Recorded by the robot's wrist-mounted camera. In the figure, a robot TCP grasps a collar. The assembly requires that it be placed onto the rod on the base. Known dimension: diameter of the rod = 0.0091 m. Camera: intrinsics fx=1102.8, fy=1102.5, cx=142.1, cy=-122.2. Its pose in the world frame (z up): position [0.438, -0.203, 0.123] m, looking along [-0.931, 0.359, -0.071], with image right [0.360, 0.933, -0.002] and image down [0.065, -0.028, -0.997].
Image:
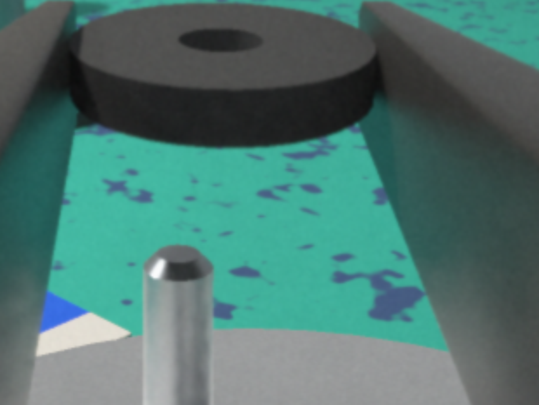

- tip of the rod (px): (178, 253)
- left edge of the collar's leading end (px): (70, 90)
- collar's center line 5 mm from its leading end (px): (220, 54)
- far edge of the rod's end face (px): (178, 244)
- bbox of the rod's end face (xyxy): [156, 244, 200, 262]
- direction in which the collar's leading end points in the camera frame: [0.00, 0.99, 0.14]
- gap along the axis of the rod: 21.9 mm
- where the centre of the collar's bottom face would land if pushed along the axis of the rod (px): (219, 262)
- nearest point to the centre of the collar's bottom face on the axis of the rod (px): (178, 87)

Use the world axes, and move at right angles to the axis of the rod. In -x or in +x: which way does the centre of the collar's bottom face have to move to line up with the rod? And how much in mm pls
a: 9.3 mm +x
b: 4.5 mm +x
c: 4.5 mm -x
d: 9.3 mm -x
c

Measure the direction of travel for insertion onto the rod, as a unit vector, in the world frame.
[0.00, 0.00, -1.00]

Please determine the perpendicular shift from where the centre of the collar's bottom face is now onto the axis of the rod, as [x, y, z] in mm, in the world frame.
[-4.5, -3.8, 0.0]

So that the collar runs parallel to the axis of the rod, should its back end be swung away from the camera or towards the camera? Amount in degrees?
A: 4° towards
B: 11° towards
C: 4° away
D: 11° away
C

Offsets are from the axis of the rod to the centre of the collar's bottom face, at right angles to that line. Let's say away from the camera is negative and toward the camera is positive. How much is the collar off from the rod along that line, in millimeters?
+2.5 mm

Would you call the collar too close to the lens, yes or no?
Yes
